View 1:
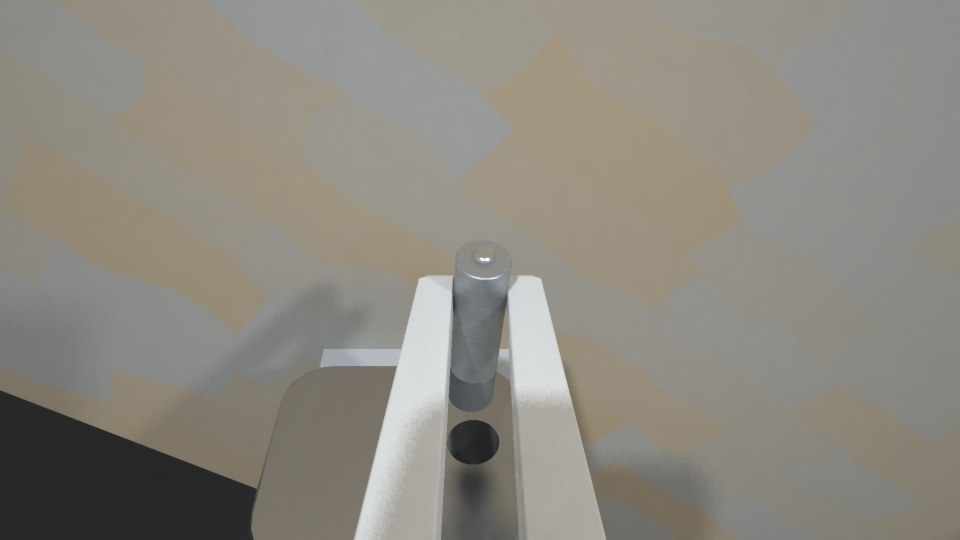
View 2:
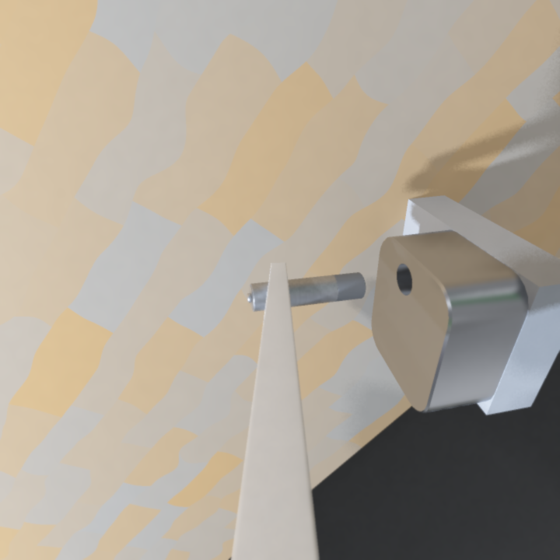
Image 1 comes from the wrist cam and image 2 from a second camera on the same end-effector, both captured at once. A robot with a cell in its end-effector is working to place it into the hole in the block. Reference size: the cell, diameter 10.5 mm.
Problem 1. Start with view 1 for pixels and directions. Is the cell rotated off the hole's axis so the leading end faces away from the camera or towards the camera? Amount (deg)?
4° away
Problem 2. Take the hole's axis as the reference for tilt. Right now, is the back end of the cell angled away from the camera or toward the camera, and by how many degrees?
Toward the camera, 4 degrees
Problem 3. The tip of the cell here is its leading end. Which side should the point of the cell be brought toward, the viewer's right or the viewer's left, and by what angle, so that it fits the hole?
The viewer's right, 4°
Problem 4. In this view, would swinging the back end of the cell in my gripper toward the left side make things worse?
No
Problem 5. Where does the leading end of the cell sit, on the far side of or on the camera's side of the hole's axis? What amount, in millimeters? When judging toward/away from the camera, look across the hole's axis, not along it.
1 mm to the far side
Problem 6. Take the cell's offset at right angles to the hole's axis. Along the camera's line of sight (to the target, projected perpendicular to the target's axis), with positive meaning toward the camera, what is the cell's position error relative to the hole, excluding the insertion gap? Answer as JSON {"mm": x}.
{"mm": -1}
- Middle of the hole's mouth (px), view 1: (473, 441)
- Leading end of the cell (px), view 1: (470, 393)
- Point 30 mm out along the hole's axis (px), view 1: (472, 362)
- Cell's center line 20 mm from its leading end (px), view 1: (475, 339)
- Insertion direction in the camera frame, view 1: [0.00, 0.75, 0.67]
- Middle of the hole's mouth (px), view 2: (404, 279)
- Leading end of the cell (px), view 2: (360, 285)
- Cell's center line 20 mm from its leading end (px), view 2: (312, 290)
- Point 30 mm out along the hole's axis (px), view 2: (331, 289)
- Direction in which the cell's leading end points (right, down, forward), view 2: [0.97, -0.10, 0.21]
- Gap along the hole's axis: 18 mm
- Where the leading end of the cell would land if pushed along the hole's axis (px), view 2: (402, 279)
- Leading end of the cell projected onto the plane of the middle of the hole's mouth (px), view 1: (471, 438)
